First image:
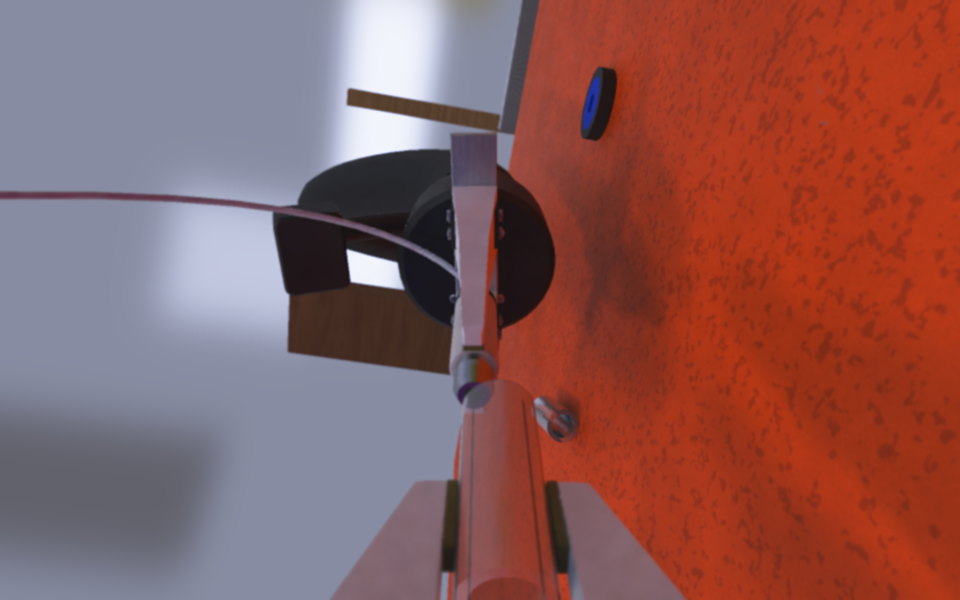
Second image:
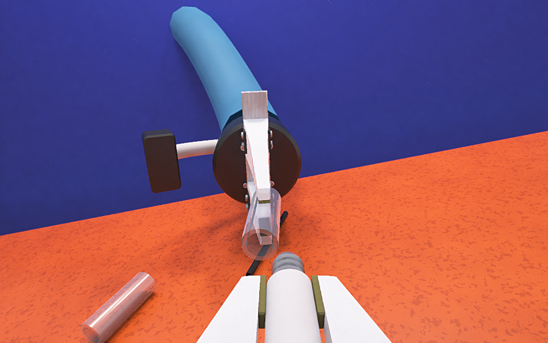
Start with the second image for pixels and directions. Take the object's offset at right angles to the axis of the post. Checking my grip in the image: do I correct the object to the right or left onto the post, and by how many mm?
Right, 13 mm

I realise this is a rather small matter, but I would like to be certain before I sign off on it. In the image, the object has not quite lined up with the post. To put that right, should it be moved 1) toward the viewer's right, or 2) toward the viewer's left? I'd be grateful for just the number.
1

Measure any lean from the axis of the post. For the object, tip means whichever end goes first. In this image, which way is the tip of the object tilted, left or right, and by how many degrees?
Left, 3 degrees

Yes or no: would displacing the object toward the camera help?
Yes
